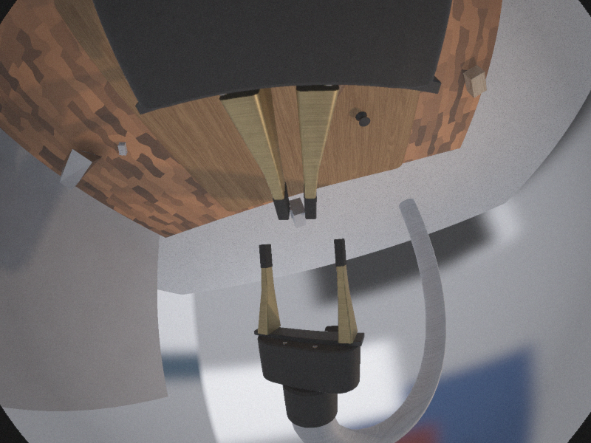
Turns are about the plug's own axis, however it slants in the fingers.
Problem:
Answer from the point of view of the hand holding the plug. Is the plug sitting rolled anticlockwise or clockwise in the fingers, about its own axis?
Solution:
anticlockwise

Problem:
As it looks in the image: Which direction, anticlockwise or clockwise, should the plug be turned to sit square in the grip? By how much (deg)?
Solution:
clockwise, 18 deg
